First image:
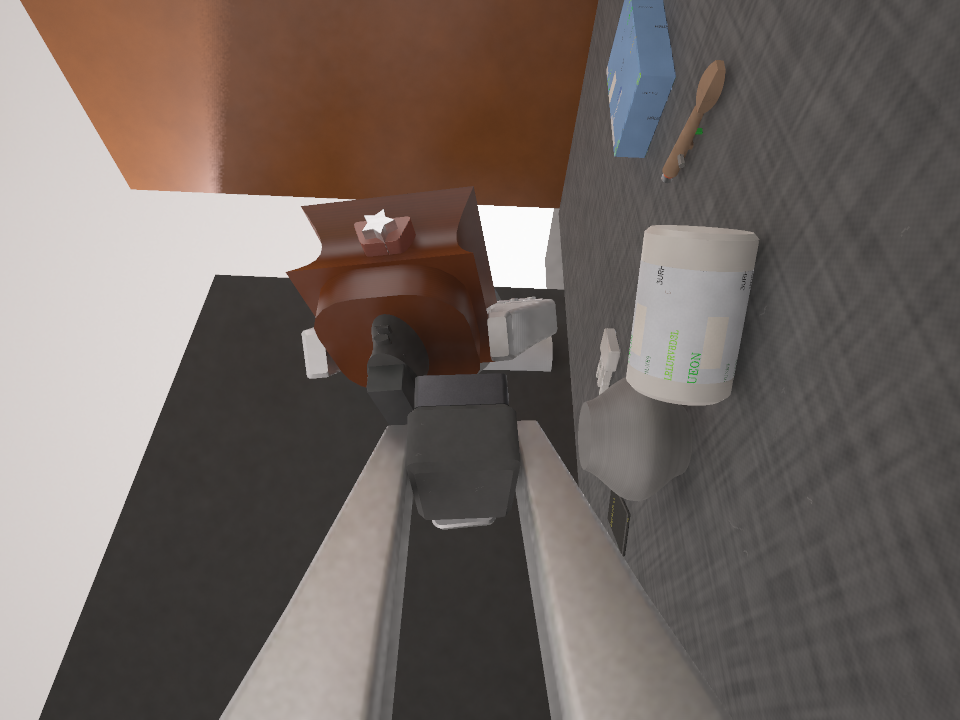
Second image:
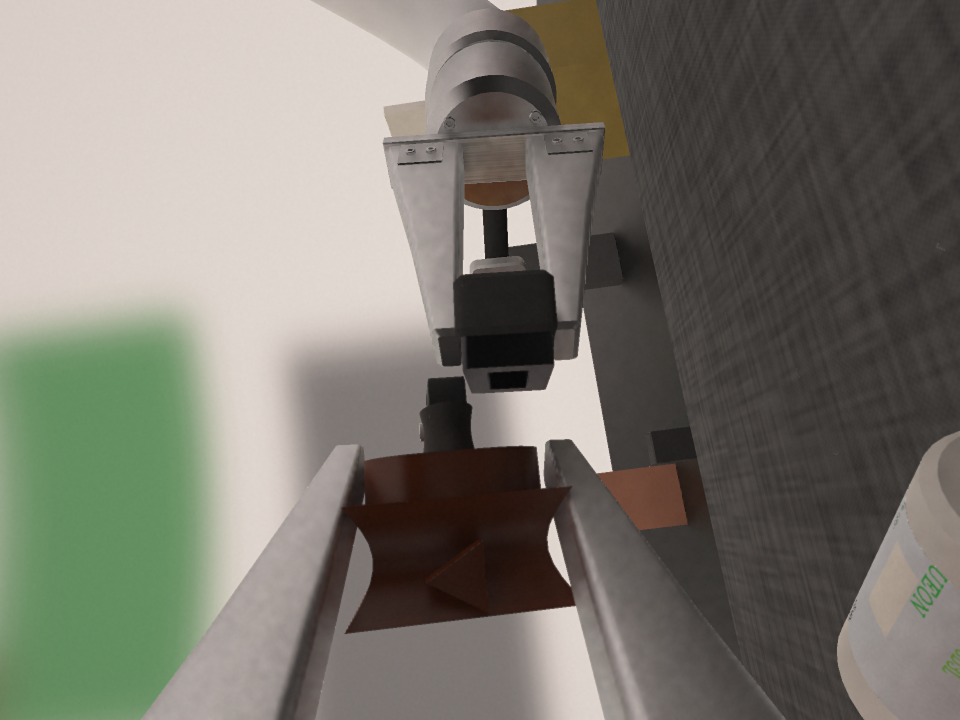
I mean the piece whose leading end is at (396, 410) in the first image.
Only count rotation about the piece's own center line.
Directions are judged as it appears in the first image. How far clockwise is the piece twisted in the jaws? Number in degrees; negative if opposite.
-4
